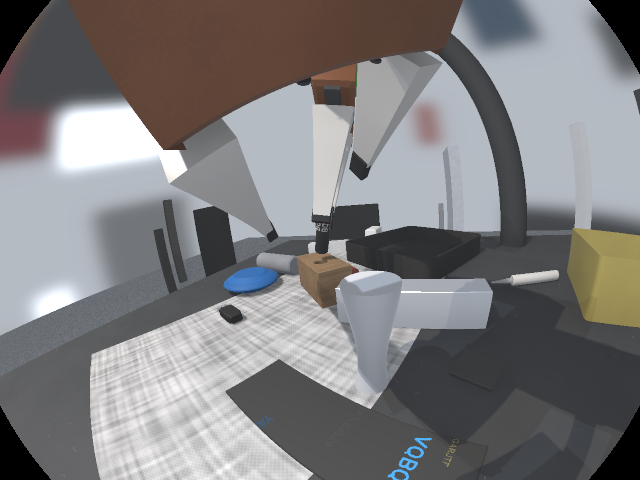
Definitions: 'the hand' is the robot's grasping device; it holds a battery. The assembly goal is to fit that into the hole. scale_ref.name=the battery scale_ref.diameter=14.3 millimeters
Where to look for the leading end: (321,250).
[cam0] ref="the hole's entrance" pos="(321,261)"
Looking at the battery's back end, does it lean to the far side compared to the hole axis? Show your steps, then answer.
If it were straight, the battery would be seen about 76° from end-on
It's seen about 56° from end-on
Its back end leans 76 - 56 = 20° to the near side, so its leading end points to the far side
Answer: No
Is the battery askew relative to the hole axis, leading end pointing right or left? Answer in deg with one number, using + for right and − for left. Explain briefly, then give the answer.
Leading end at (321,250)
30 mm back along its center line: (323,226)
If it were straight, that would be at (318,223)
The difference has a component of 4.8 px right
At about 0.97 px/mm, that's 4.8 / 0.97 = 4.9 mm
Its back end leans asin(4.9 / 30) = 9° that way, so its leading end points left
Answer: -9
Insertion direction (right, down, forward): [0.11, 0.97, 0.20]
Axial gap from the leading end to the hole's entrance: 9.9 mm
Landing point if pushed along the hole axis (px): (322,259)
